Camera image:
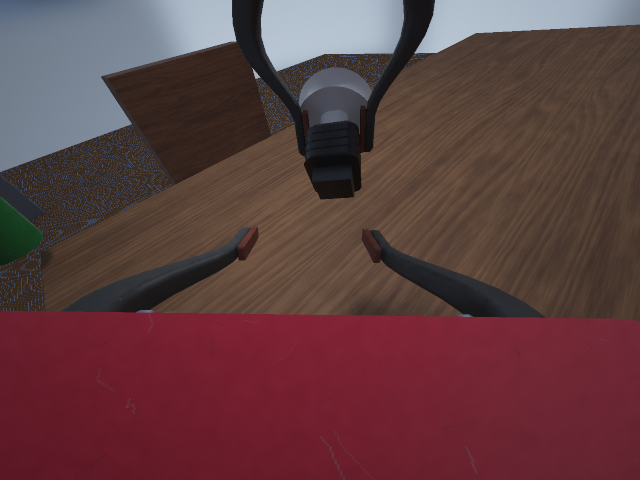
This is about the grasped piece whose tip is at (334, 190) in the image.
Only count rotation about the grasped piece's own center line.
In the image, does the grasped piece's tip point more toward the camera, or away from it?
Toward
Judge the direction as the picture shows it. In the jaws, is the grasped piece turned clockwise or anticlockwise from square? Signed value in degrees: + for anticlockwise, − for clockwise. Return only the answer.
5
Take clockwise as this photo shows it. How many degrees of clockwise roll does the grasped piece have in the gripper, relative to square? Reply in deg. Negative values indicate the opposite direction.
-5
